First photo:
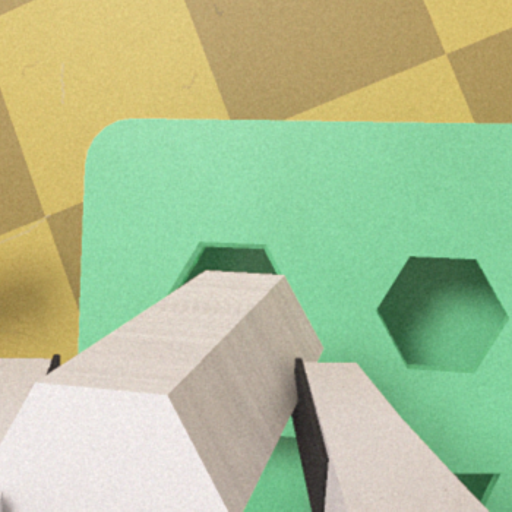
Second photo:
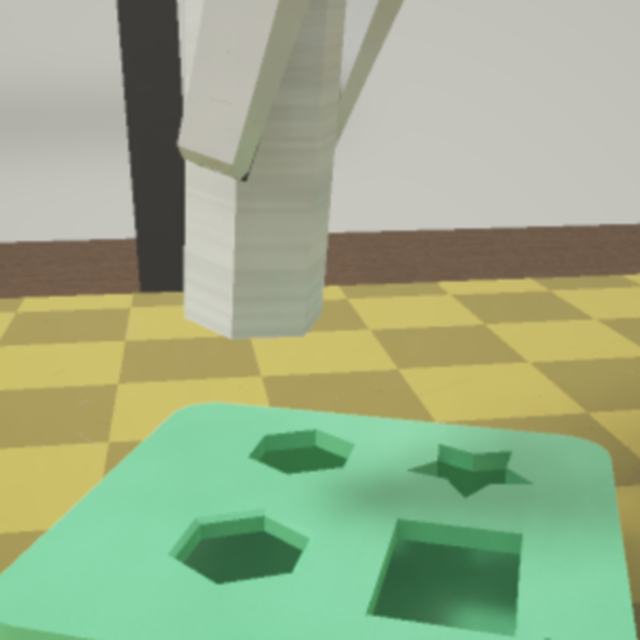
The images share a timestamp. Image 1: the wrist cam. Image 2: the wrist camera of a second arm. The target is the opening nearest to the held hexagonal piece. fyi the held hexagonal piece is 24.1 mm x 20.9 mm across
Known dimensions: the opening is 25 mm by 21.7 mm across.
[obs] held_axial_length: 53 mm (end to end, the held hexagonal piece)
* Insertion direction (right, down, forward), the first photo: [0.18, 0.04, 0.98]
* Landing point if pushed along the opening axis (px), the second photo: (260, 516)
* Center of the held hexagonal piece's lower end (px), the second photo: (254, 315)
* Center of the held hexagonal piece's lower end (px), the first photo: (243, 342)

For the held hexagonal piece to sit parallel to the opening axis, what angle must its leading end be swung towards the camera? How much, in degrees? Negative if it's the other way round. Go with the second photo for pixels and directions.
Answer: 4.0

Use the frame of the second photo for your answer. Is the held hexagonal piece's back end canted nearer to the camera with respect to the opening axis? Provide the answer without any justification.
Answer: Yes
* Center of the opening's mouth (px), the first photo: (230, 302)

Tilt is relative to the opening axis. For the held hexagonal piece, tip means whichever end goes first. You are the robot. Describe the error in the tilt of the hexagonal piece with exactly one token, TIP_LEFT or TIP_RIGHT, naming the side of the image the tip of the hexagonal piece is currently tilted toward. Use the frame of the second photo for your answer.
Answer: TIP_LEFT

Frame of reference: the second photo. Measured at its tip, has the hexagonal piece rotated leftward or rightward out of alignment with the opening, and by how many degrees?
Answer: Leftward, 3.9°
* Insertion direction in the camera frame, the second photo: [0.00, 0.92, 0.39]
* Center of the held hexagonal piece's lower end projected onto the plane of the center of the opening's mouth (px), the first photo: (281, 305)
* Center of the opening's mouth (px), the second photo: (243, 543)
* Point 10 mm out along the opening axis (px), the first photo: (220, 309)
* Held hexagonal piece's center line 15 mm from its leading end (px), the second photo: (258, 229)
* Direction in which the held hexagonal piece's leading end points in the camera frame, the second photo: [-0.07, 0.89, 0.45]
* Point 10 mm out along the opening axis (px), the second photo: (241, 494)
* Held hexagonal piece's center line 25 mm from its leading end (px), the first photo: (195, 397)

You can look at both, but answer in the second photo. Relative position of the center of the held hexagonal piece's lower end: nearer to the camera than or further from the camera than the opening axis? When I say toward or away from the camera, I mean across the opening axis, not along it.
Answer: Further
